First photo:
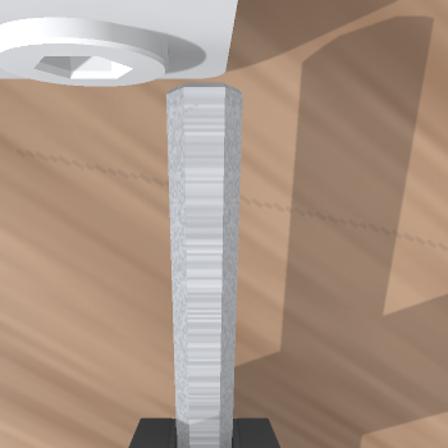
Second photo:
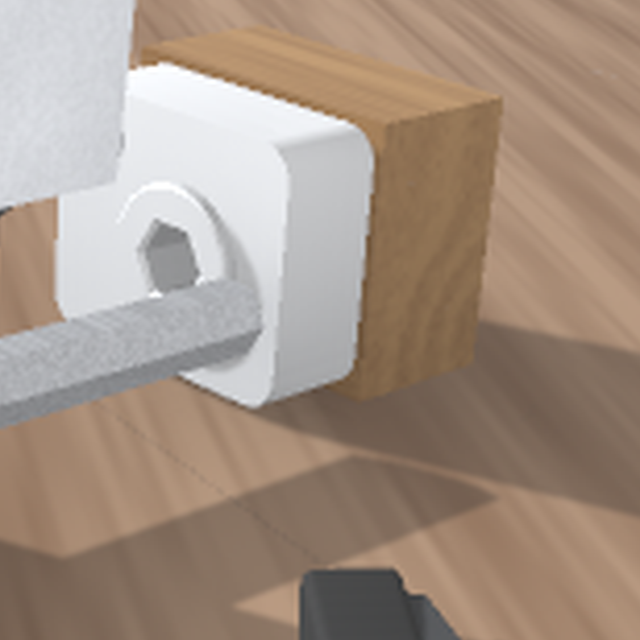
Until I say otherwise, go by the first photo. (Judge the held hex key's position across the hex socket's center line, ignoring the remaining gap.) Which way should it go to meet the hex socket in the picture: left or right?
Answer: Left
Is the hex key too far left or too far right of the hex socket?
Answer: right
